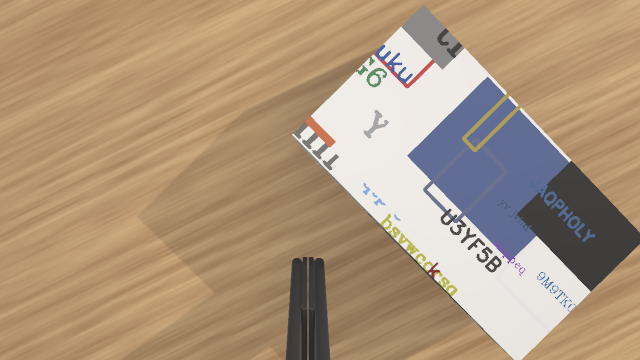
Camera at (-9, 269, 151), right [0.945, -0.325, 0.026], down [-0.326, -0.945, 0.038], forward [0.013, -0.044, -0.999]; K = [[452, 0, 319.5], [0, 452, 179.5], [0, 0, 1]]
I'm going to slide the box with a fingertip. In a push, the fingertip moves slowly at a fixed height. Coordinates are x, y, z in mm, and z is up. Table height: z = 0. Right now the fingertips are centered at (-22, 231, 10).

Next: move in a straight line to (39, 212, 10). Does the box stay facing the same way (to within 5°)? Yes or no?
No
